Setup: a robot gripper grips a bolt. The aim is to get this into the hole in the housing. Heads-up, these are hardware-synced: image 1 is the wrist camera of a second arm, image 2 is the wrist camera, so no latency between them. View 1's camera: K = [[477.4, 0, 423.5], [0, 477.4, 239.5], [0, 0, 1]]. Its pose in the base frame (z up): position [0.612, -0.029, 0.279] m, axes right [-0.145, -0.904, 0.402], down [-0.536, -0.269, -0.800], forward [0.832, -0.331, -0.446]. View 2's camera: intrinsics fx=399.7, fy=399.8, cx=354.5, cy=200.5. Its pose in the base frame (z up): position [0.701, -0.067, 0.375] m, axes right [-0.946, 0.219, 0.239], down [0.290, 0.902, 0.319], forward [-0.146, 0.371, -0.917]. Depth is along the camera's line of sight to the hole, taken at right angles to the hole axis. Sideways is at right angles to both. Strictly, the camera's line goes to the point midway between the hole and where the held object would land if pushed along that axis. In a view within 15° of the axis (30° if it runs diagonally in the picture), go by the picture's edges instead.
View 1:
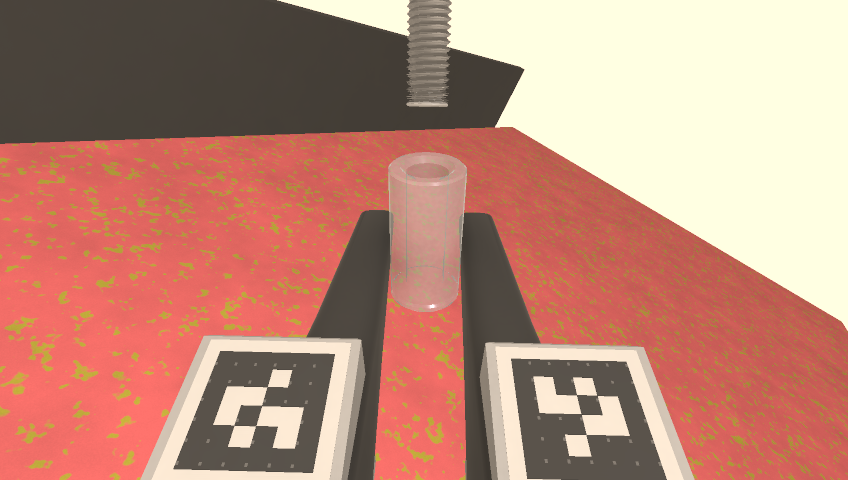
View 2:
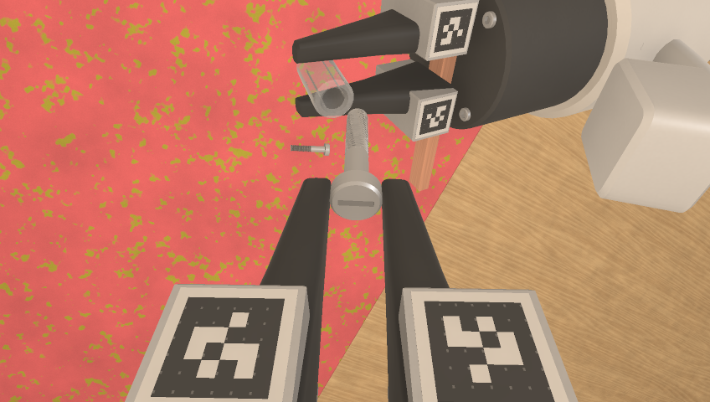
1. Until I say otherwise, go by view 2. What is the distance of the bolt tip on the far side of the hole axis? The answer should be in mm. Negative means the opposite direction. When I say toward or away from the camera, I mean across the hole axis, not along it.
2.0

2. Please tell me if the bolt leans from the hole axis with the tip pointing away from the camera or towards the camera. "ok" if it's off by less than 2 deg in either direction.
away

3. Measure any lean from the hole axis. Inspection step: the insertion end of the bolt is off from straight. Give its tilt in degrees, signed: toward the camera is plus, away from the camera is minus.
-9°
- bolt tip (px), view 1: (427, 106)
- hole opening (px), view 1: (427, 166)
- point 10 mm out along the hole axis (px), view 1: (429, 103)
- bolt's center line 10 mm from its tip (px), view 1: (429, 28)
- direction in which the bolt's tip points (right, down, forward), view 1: [-0.02, 0.97, 0.24]
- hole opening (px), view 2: (334, 100)
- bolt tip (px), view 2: (357, 117)
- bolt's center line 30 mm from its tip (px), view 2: (356, 185)
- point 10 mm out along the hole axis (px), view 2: (343, 116)
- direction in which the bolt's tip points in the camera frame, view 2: [0.01, -0.67, 0.74]
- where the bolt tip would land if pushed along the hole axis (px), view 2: (346, 99)
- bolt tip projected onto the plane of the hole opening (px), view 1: (425, 176)
